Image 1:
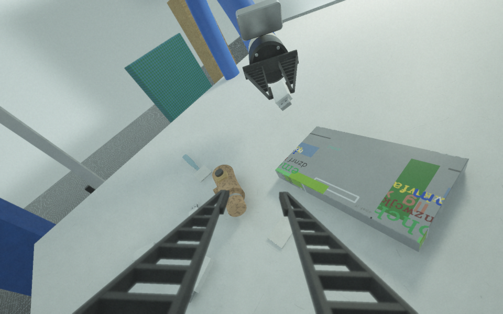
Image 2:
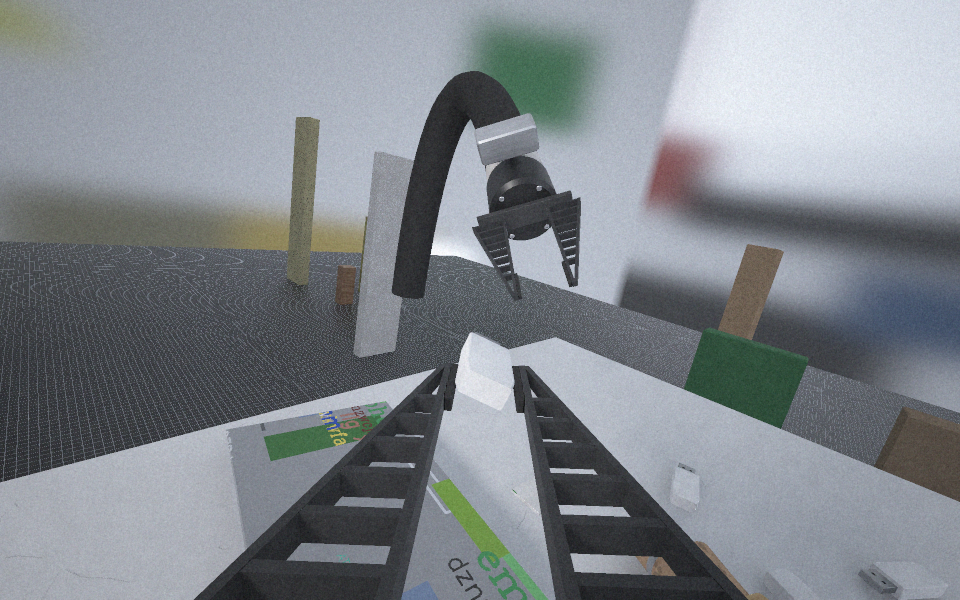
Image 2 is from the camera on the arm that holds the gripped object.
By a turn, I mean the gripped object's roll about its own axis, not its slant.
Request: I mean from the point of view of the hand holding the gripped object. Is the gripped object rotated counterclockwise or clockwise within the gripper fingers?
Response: Clockwise

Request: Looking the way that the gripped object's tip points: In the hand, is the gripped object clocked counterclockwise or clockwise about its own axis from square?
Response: Clockwise

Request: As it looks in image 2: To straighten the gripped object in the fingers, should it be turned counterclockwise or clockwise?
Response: Counterclockwise

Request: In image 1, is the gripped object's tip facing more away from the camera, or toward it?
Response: Toward
